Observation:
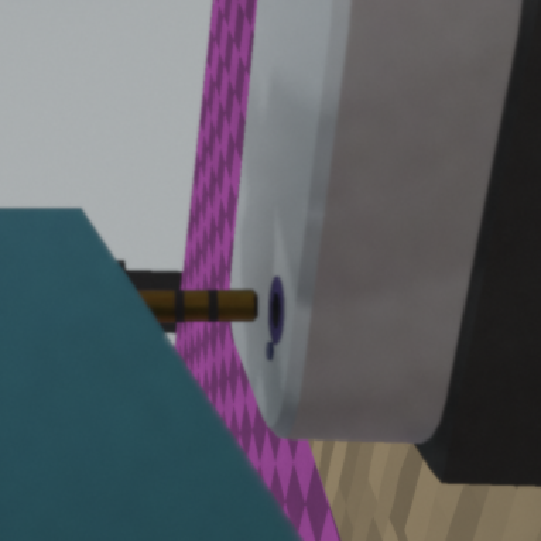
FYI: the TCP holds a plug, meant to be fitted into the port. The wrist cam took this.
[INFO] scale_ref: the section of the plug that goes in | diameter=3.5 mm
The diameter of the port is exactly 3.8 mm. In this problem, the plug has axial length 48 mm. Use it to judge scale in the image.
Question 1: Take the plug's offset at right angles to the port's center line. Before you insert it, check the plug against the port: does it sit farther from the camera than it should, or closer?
Farther
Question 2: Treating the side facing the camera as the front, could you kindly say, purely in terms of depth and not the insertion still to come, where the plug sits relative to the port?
Behind it
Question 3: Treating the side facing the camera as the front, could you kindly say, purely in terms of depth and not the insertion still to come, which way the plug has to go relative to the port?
Toward the front
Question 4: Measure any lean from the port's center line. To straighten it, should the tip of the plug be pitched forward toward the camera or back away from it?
The tip should be pitched back away from the camera.
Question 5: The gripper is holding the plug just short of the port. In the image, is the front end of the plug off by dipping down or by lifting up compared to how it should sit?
up
